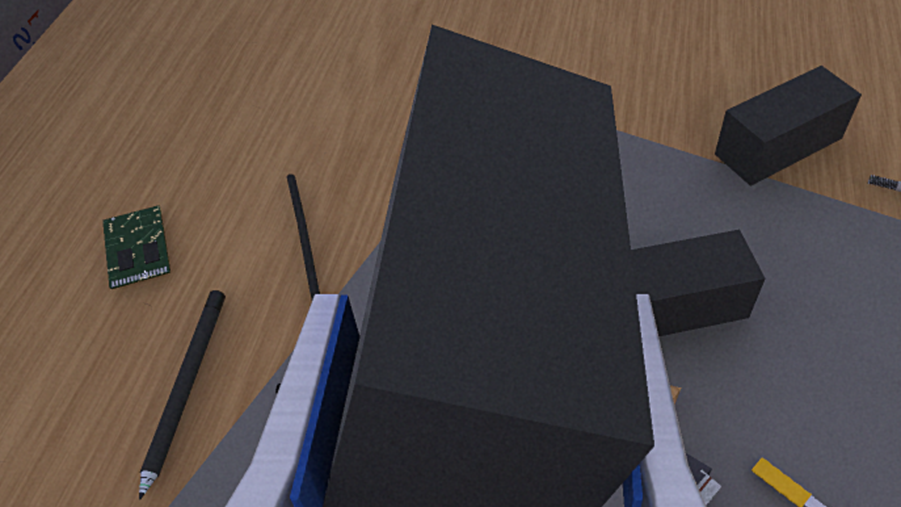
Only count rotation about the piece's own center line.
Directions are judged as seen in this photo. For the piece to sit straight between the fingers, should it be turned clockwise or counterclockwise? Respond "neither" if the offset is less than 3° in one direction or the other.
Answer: Counterclockwise

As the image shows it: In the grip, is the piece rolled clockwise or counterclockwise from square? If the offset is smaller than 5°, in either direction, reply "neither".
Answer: Clockwise

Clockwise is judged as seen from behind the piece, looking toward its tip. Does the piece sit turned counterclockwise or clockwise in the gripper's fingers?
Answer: Clockwise

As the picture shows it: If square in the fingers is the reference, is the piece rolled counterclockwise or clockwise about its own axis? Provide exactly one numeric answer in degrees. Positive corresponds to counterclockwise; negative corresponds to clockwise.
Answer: -20
